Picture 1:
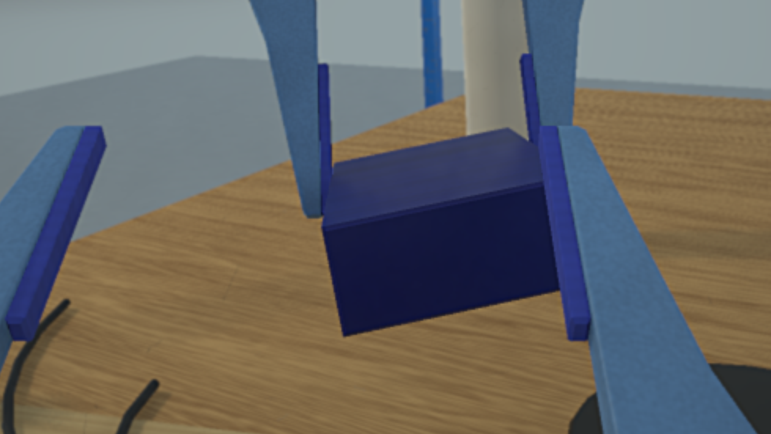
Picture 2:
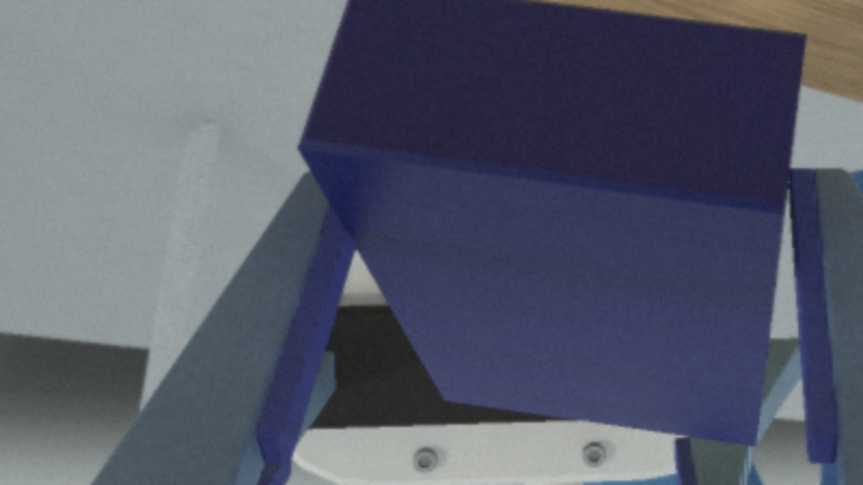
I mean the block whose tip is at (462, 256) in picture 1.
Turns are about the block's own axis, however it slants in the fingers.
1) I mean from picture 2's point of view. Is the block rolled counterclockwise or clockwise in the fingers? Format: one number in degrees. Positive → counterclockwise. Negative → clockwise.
-8
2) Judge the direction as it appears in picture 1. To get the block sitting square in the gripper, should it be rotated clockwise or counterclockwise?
Clockwise
